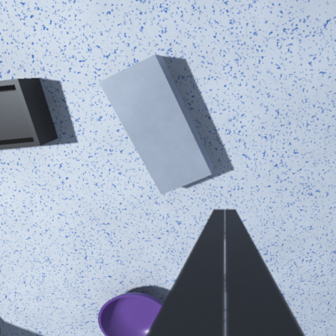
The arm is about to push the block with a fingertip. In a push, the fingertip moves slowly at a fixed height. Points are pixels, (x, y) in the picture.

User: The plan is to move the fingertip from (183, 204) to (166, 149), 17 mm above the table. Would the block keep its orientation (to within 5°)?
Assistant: Yes

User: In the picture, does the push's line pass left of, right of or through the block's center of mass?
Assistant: Through it

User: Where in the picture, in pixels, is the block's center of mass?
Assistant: (161, 127)

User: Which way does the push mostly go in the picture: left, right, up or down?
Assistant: up
